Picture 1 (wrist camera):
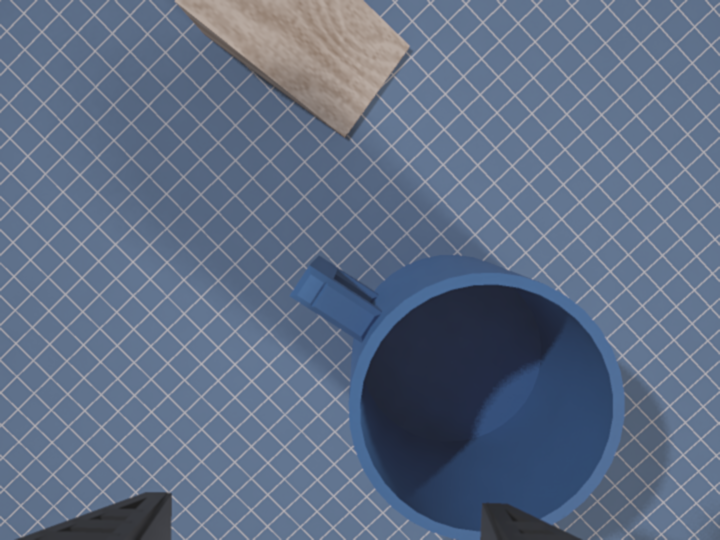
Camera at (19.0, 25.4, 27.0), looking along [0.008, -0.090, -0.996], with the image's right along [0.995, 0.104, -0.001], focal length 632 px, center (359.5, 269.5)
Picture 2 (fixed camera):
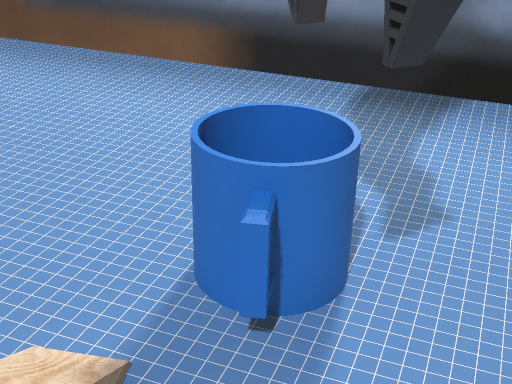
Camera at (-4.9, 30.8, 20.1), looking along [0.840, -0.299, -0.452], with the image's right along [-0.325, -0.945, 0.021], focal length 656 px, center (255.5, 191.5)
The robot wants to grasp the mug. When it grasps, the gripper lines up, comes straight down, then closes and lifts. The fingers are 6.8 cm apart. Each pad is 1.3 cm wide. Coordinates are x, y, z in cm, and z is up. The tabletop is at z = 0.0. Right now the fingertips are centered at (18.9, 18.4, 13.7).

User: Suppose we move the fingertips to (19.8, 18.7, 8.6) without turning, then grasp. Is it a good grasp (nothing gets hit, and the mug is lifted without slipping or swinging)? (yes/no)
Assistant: no

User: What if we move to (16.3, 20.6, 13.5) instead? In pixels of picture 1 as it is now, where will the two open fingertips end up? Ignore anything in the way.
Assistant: (62, 412) and (372, 422)

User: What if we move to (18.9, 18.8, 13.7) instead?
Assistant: (173, 507) and (482, 517)

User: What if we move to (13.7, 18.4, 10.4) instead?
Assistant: (14, 444) and (265, 452)

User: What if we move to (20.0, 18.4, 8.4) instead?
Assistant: (257, 440) and (481, 447)
